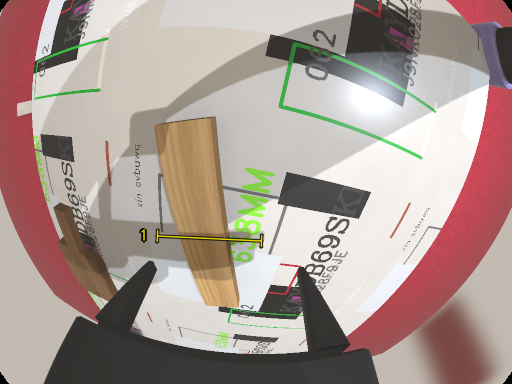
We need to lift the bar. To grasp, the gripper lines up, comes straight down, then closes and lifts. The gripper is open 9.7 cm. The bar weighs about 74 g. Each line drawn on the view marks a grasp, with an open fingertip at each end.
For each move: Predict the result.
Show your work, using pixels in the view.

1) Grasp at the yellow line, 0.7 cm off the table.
Open fingertips: (157, 236) and (261, 240)
Way in: clear.
The fingers overlap it by 0.8 cm from their tips.
Width at the pads: 3.9 cm
Once gripped, the pads press on it head-on.
Weight: about 74 g
Center of mass: (205, 239), 0.0 cm horizontally from the middle of where it's gripped
The pads can hold that.
Answer: It's held firmly, and lifts cleanly.
